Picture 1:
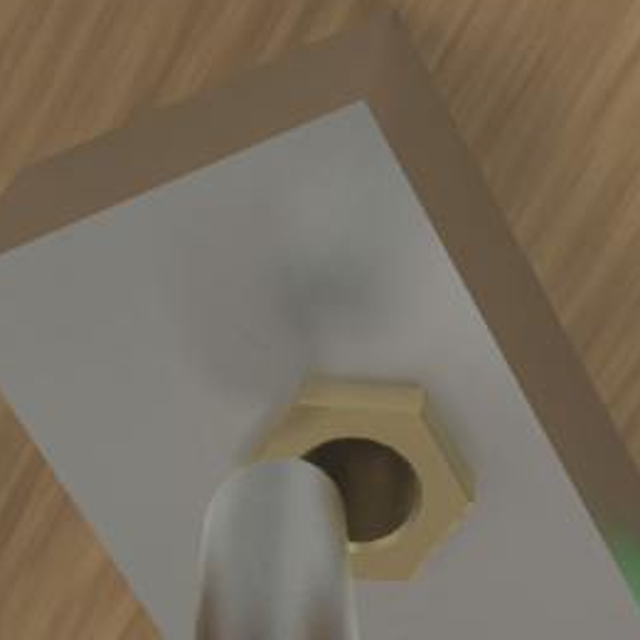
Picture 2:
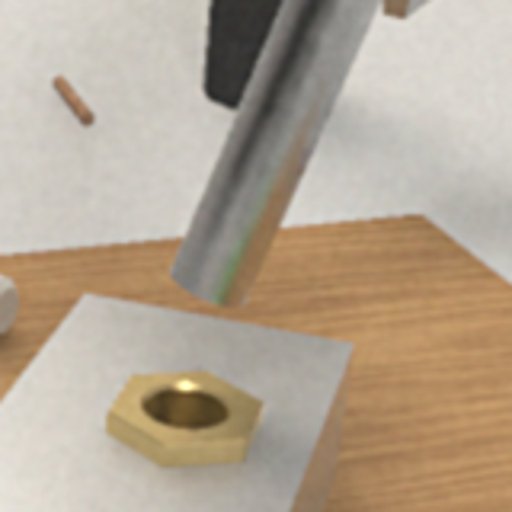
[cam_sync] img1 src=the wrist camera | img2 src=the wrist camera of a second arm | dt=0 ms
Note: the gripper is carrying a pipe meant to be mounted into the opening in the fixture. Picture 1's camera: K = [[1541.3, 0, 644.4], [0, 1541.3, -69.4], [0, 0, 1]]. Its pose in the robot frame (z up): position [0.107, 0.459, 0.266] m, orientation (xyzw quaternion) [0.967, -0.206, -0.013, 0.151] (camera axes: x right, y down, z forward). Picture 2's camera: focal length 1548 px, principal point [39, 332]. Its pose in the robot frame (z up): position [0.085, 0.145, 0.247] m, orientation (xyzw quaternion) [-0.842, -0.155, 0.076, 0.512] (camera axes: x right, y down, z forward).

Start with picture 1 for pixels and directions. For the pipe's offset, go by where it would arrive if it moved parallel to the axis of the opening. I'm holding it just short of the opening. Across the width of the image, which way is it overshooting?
To the left.
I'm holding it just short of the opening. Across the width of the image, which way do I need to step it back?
To the right.
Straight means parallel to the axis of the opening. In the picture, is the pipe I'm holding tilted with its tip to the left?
Yes
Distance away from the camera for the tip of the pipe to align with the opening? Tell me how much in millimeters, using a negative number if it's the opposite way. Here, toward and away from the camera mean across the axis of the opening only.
8.3
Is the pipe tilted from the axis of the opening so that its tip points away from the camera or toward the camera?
Away
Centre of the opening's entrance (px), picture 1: [353, 495]
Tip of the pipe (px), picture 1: [275, 524]
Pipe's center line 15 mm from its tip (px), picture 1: [275, 596]
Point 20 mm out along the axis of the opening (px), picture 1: [325, 622]
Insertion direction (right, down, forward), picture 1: [-0.04, -0.30, 0.95]
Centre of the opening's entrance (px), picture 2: [186, 405]
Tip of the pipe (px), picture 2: [208, 285]
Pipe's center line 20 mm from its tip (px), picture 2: [254, 180]
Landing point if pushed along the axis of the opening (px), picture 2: [200, 375]
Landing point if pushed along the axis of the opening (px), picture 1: [304, 421]
